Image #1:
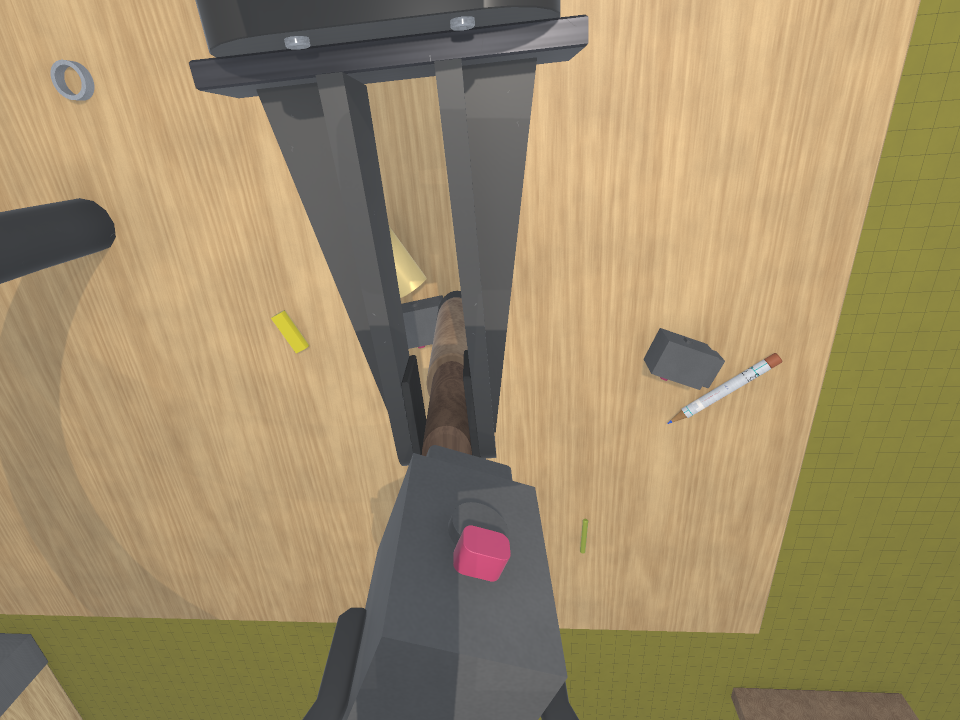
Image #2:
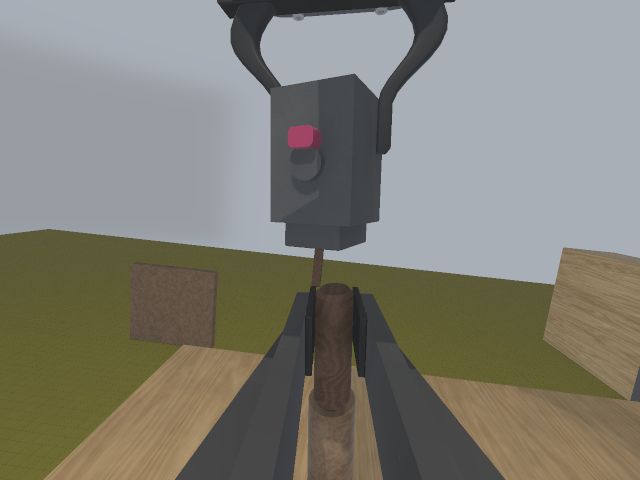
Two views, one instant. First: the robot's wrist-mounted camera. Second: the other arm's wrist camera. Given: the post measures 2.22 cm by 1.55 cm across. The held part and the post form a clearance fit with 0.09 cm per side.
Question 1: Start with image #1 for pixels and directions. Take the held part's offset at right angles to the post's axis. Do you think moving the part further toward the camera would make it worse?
Yes
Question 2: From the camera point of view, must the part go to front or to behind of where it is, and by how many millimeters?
To behind, 2.0 mm
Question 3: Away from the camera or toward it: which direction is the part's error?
Toward the camera.
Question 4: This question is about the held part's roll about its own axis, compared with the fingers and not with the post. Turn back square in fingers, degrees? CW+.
-18°
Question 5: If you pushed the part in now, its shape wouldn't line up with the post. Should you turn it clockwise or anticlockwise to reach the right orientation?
Turn it anticlockwise.
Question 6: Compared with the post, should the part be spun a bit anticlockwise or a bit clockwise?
anticlockwise
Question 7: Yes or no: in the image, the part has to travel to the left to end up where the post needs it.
Yes
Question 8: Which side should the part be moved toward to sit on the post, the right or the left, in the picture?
left
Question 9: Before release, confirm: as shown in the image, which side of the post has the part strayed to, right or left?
Right
